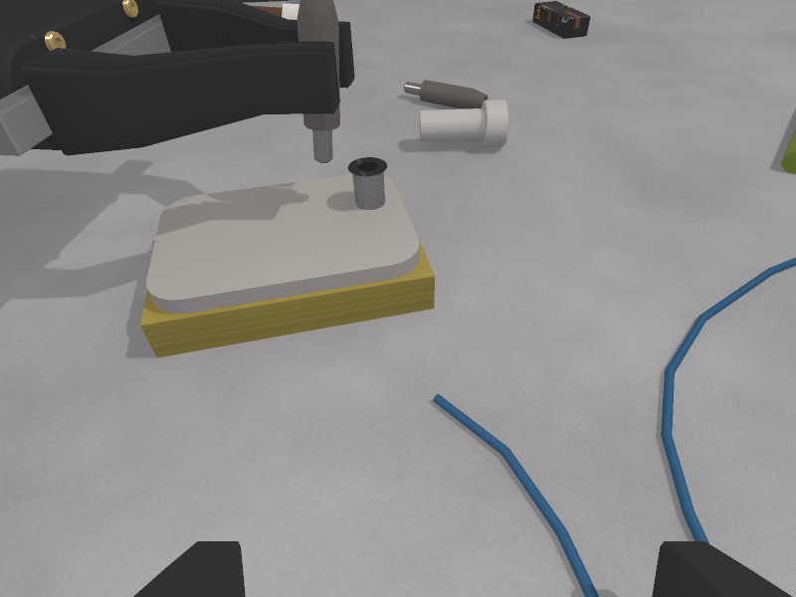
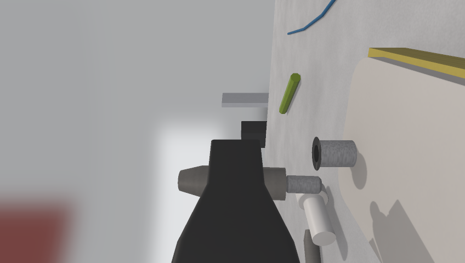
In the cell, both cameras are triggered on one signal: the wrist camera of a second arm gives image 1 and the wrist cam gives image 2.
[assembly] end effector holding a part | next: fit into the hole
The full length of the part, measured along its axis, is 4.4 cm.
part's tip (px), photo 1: (323, 160)
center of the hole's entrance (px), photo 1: (367, 166)
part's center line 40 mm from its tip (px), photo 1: (317, 7)
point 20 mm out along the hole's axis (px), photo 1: (362, 98)
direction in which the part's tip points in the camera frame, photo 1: [-0.06, 0.76, 0.65]
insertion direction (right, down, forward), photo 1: [0.03, 0.74, 0.67]
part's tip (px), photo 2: (320, 185)
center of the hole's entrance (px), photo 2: (316, 153)
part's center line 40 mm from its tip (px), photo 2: (193, 180)
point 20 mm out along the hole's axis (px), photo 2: (258, 153)
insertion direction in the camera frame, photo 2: [1.00, 0.00, 0.00]
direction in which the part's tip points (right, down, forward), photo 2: [1.00, 0.02, -0.09]
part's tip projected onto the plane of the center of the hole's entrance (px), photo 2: (324, 185)
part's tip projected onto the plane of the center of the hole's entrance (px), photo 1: (324, 164)
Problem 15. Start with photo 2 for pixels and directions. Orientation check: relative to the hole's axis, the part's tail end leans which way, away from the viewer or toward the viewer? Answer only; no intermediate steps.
away
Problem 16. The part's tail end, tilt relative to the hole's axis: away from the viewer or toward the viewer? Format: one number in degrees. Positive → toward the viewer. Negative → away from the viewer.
-5
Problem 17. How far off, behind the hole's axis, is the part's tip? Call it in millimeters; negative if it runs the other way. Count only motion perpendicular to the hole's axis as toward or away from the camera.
-8
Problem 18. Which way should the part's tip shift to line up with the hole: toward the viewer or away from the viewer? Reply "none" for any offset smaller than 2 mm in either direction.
away
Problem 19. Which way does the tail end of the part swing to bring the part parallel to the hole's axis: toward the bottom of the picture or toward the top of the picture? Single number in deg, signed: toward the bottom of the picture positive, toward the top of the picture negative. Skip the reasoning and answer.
2
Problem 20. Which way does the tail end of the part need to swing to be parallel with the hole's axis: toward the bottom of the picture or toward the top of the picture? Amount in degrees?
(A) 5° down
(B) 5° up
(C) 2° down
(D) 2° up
C
